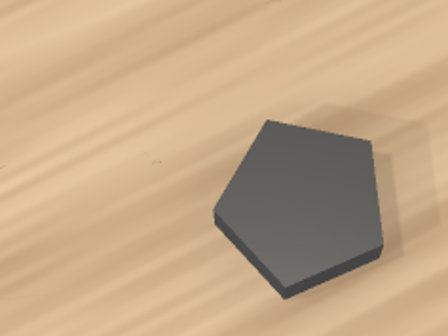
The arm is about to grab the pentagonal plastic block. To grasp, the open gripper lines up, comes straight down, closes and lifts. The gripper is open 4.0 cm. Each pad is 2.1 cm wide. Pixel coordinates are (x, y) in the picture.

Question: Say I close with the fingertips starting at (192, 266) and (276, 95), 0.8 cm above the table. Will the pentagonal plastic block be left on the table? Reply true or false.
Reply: false
